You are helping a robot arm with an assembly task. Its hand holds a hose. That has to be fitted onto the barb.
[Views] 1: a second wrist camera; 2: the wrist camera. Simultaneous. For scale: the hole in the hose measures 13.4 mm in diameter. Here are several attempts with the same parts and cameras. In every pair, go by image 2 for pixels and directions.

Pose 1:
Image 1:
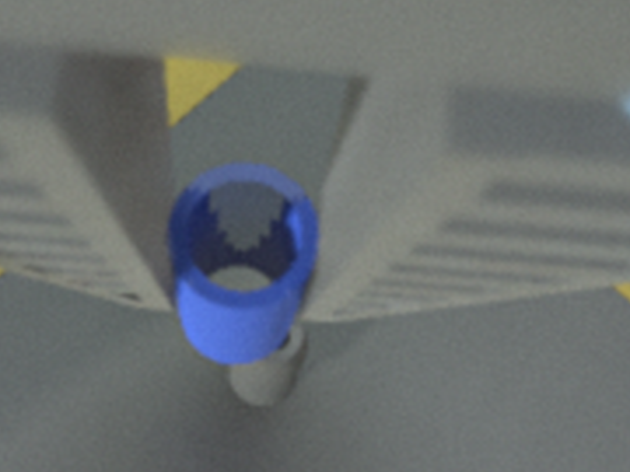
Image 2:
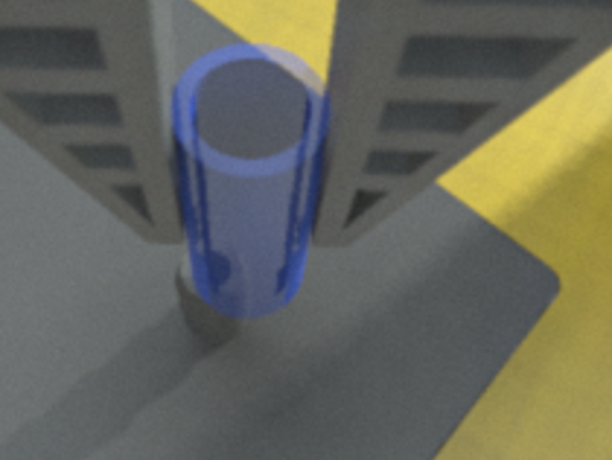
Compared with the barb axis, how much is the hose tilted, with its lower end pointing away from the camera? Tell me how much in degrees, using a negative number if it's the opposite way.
-6
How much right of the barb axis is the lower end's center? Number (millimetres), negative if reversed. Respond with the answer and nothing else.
5.7
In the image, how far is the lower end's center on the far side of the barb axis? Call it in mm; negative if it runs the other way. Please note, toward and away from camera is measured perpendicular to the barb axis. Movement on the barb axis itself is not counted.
-1.9
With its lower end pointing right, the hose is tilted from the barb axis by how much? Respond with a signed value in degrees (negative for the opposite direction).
0
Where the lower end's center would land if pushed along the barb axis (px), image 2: (247, 278)

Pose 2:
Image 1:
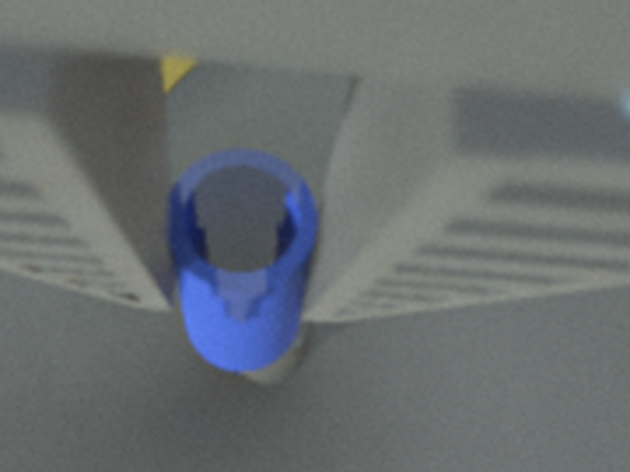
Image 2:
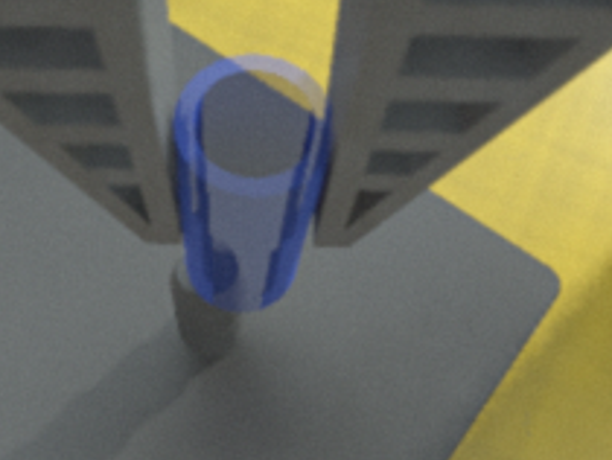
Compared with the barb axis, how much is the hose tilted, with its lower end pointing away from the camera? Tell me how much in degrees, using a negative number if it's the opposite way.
4
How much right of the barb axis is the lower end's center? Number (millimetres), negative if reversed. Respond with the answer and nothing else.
5.5
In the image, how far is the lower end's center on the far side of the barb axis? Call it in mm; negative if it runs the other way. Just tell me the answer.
-0.3
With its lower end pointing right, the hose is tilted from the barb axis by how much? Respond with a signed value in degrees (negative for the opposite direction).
-2
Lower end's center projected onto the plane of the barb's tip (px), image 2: (241, 267)
